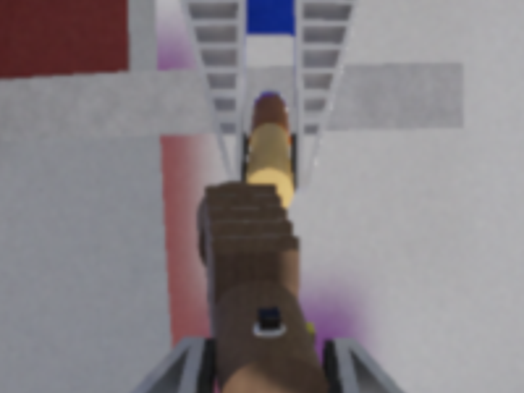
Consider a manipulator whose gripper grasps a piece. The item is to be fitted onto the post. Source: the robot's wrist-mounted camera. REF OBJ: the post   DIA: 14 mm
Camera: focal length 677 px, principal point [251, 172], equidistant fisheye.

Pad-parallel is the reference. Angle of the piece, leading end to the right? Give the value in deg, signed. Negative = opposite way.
-7
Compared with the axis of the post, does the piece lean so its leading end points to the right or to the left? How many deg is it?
Left, 7 degrees
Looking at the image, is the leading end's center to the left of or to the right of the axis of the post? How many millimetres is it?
Left, 9 mm
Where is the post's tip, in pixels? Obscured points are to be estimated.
[268, 192]
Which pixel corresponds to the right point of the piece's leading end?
[273, 218]
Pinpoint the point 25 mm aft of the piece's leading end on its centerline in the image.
[243, 257]
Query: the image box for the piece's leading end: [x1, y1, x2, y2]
[196, 180, 272, 251]
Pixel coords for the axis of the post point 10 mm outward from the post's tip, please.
[268, 204]
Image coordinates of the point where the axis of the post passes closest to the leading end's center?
[268, 223]
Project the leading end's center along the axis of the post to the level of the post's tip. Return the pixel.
[239, 186]
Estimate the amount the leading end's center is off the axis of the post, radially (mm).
9 mm
